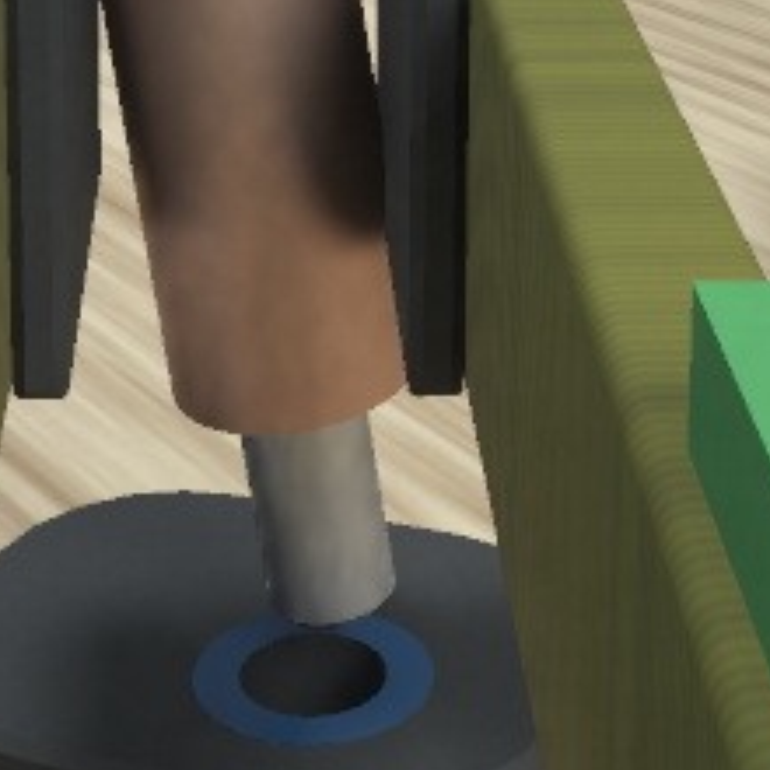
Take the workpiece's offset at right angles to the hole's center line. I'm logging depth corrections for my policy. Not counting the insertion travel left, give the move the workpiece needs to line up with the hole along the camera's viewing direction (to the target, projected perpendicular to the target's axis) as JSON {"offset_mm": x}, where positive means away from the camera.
{"offset_mm": -2.7}
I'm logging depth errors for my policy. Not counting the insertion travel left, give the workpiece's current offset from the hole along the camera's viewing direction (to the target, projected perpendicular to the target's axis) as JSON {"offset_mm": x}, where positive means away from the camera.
{"offset_mm": 2.7}
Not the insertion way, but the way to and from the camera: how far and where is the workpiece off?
2.7 mm too far from the camera
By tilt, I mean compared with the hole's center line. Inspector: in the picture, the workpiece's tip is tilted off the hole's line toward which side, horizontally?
Right
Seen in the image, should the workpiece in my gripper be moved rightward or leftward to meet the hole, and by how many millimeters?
Leftward, 1.0 mm
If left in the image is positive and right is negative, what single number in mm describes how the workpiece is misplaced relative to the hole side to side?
-1.0 mm
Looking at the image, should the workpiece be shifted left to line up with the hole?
Yes
